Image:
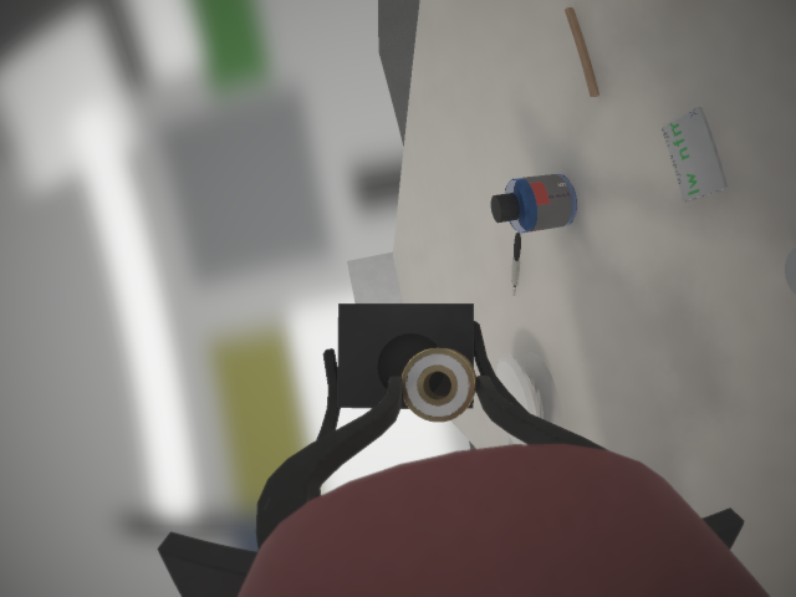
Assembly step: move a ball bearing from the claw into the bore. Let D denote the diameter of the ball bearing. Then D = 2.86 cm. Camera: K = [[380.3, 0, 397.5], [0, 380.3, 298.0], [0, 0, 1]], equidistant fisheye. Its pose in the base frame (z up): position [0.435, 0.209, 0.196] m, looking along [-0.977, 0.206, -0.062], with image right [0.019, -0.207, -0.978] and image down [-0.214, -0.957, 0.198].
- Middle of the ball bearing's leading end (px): (441, 383)
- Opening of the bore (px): (411, 367)
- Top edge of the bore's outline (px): (411, 333)
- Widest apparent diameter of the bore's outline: 67 px
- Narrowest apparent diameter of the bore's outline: 66 px
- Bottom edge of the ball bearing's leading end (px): (441, 417)
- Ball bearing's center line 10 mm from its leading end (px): (437, 385)
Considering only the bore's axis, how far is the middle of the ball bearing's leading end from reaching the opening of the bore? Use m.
Can't tell exactly when looking along the axis: probably 0.0000 to 0.0170 m. A look from the side would help.
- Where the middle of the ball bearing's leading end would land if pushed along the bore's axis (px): (440, 380)
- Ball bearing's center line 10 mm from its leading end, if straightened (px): (443, 386)
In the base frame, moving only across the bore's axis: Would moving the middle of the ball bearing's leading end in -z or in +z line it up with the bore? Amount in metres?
+z, 0.0109 m
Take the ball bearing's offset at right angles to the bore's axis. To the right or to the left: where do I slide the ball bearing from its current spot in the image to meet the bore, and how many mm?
To the left, 12.4 mm
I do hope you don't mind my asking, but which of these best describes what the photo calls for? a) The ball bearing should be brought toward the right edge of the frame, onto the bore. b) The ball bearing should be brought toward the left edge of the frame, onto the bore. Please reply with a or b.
b
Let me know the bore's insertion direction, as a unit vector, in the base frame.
[-0.99, 0.10, -0.08]
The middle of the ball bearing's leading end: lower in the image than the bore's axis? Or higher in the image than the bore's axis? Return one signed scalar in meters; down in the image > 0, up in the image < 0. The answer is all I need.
0.0060
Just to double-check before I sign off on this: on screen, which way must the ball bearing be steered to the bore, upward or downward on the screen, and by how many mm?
Upward, 6.0 mm
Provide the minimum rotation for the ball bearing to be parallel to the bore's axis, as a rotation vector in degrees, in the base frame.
[2, 12, -5]
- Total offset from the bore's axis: 0.0138 m
